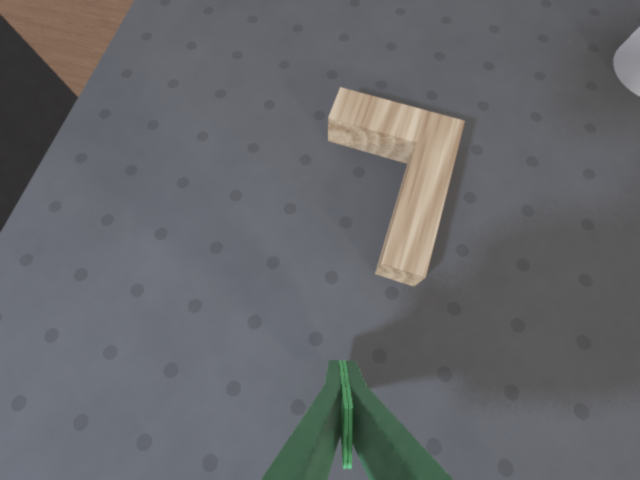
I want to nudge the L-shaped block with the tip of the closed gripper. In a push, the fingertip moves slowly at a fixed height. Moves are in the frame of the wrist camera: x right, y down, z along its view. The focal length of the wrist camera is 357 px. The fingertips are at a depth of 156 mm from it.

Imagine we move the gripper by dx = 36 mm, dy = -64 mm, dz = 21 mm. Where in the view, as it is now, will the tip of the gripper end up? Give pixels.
[412, 236]

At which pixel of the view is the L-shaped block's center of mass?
[403, 170]

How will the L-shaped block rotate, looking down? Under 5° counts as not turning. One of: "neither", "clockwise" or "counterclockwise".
counterclockwise

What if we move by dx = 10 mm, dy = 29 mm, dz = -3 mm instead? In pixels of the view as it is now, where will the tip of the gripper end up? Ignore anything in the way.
[366, 453]

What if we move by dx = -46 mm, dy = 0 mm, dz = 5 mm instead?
[238, 380]

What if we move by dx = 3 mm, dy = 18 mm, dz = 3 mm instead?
[348, 421]

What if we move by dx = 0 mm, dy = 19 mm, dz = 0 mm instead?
[342, 426]
